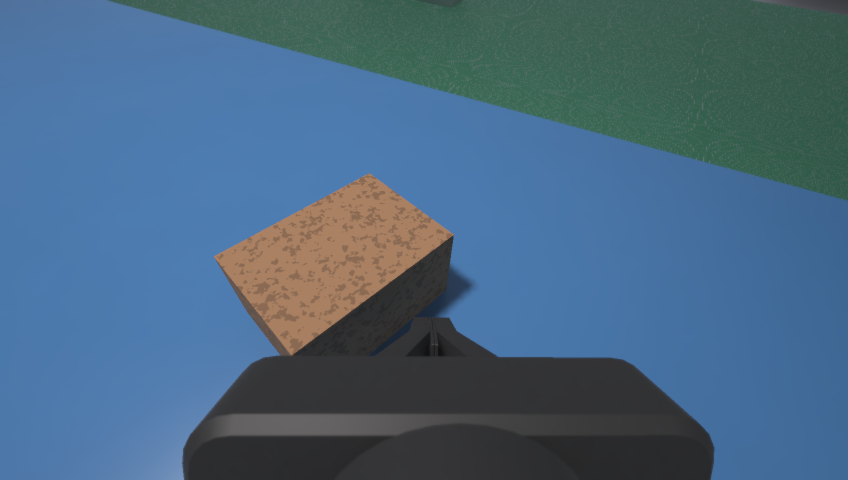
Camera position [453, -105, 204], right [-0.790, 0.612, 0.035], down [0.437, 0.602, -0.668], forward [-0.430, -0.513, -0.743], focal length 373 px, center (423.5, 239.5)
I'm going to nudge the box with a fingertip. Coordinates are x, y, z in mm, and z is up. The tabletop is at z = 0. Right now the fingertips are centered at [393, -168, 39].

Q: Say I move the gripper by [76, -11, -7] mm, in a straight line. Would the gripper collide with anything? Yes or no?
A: No

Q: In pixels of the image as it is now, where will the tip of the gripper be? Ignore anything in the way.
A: [275, 422]

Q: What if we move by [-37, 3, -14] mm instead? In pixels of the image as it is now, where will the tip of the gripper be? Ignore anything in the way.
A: [485, 315]

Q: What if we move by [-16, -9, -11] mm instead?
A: [441, 317]

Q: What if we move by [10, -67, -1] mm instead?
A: [344, 260]

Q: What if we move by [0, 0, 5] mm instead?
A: [431, 331]

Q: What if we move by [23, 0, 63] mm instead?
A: [386, 284]

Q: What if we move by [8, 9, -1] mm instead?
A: [428, 360]

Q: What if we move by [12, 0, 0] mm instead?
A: [410, 350]
